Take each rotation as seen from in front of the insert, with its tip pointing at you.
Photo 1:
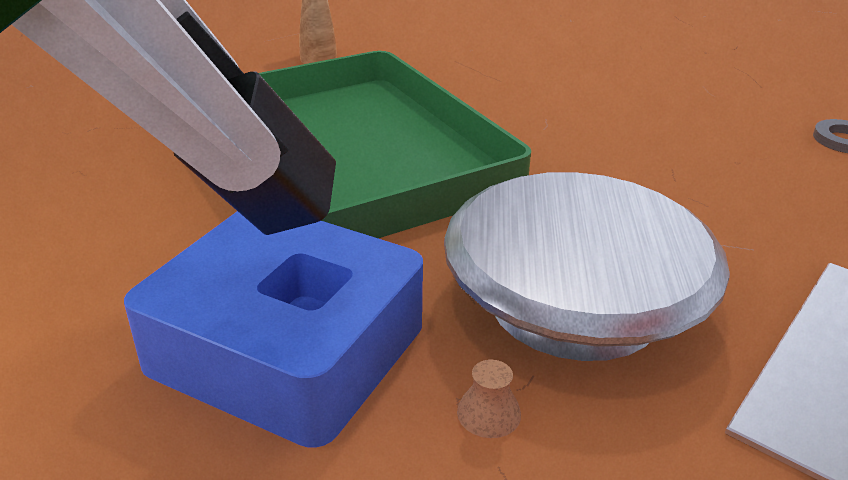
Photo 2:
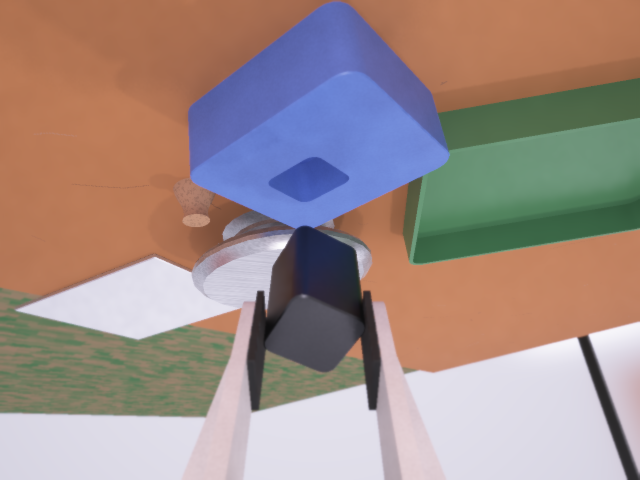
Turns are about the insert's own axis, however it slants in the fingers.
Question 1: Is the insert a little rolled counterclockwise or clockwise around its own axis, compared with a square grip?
counterclockwise
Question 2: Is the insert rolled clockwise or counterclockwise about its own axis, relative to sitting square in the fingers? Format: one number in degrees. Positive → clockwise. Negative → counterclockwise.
-29
